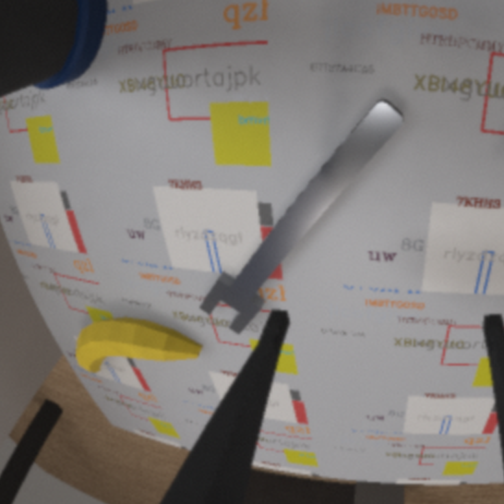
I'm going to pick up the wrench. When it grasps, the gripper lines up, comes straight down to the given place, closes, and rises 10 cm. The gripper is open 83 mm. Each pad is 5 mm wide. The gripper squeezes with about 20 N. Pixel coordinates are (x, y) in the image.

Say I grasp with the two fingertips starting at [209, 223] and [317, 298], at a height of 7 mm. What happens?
It's held firmly, and lifts cleanly.
